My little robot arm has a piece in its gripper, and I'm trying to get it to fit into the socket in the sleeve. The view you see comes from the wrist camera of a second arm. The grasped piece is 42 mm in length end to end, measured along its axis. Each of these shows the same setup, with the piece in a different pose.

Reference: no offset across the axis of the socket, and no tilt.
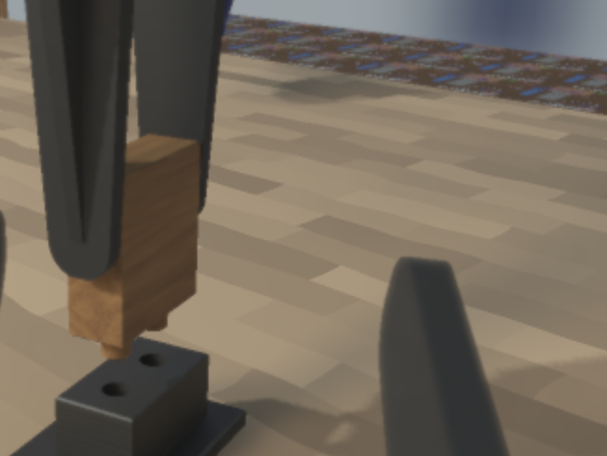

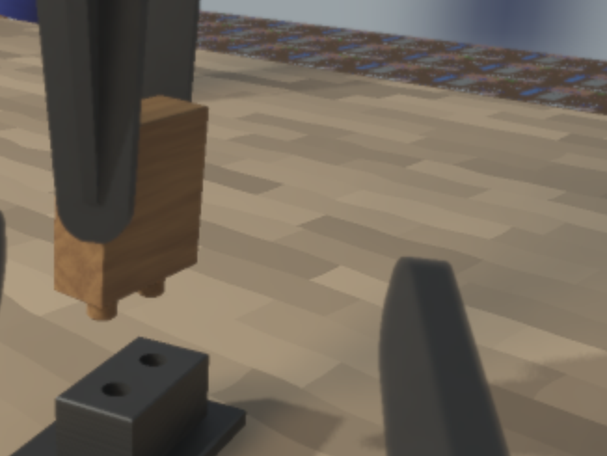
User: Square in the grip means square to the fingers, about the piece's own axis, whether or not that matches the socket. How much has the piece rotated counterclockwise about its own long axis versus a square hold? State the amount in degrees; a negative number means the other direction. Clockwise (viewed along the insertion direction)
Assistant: -22

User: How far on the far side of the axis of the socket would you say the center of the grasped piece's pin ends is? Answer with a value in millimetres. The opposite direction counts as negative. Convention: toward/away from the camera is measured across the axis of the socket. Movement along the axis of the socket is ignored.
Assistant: -0.1

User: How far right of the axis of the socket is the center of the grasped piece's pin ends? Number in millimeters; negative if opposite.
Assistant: -2.0

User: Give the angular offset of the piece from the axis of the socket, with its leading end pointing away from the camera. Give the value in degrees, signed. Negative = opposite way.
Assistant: 1

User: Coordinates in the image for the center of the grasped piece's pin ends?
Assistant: (126, 304)

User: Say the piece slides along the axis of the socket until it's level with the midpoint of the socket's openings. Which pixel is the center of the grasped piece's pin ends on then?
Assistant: (126, 374)

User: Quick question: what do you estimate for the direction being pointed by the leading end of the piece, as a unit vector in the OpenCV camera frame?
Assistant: [-0.04, 0.91, 0.42]

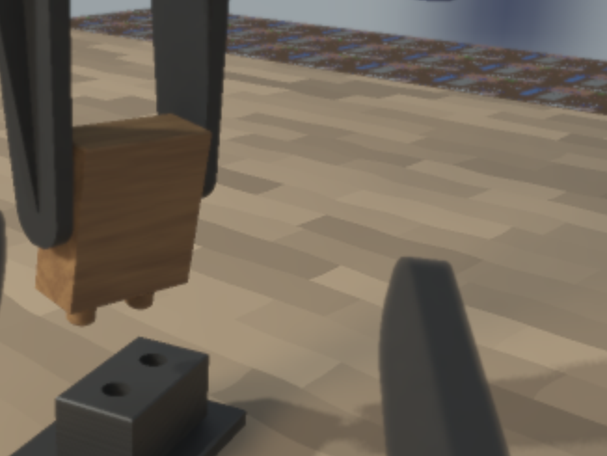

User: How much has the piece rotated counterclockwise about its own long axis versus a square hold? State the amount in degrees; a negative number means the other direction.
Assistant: -1

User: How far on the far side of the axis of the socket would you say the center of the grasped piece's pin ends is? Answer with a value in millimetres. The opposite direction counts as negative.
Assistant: 3.6

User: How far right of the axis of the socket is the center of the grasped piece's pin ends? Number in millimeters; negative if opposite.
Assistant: -5.7

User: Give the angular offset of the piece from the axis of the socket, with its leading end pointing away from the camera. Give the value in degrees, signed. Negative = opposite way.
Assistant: 4

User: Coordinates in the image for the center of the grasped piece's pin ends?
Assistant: (110, 312)

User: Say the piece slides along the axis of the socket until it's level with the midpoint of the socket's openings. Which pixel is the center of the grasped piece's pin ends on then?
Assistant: (110, 366)

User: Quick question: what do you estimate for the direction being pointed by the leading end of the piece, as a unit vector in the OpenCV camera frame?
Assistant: [-0.11, 0.88, 0.46]

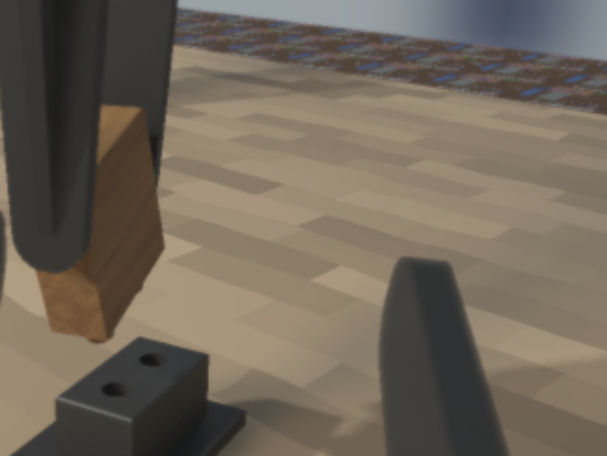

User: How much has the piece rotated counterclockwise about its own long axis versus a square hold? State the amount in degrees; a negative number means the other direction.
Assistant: -5

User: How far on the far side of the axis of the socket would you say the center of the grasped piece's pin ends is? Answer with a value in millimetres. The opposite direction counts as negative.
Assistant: 2.1

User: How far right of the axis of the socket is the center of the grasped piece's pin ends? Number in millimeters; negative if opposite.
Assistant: -4.5

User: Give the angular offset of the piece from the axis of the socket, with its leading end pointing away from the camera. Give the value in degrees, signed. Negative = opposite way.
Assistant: 15

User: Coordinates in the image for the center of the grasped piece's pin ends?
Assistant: (115, 312)

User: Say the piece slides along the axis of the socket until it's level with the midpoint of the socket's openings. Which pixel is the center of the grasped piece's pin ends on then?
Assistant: (115, 369)

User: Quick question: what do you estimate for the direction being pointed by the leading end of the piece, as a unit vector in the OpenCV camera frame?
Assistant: [0.15, 0.78, 0.61]

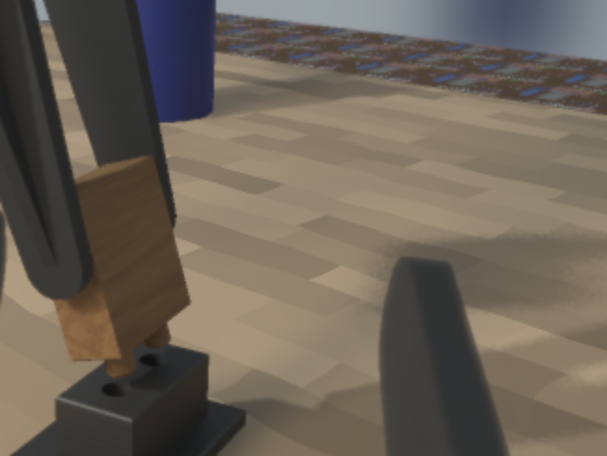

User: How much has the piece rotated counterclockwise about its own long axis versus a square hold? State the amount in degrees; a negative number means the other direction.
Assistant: 0

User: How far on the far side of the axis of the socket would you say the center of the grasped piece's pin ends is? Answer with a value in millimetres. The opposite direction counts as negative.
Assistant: 1.6

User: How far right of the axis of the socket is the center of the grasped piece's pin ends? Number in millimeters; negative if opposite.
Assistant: 1.3

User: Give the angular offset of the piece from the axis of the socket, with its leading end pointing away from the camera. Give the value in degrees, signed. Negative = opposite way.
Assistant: -9

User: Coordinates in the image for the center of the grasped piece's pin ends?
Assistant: (141, 358)

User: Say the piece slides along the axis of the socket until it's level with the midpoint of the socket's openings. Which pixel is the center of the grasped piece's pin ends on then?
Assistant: (141, 370)

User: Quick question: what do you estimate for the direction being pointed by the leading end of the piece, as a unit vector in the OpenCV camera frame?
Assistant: [0.26, 0.94, 0.24]
